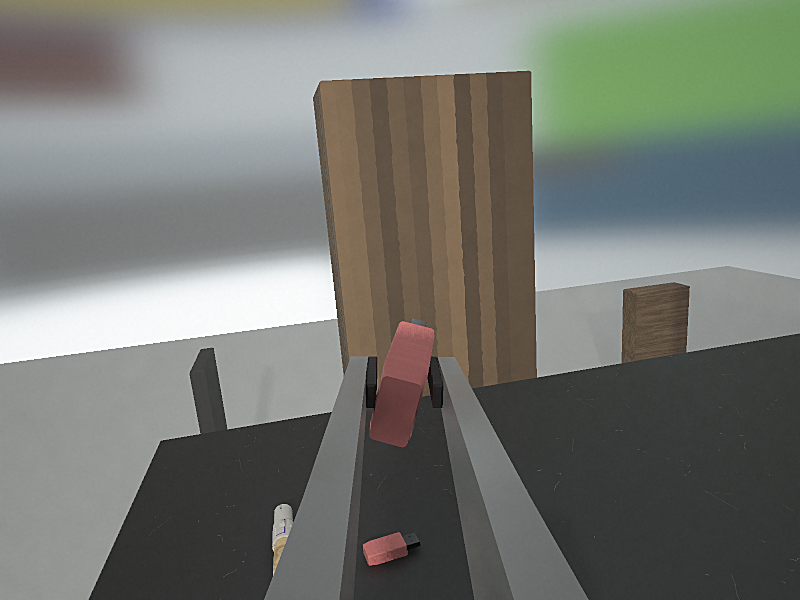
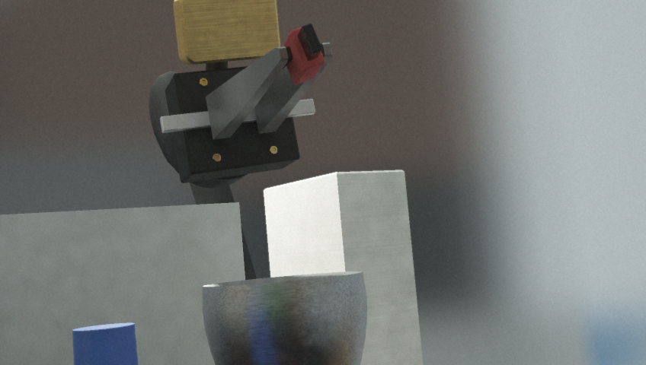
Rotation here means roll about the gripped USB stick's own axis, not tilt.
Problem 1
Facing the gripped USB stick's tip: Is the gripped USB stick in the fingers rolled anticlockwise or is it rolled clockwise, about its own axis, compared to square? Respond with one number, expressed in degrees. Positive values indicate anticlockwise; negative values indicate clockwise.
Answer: 12
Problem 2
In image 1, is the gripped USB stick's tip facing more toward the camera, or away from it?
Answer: away
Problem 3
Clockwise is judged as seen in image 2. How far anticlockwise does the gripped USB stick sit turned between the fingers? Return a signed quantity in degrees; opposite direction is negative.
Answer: 12
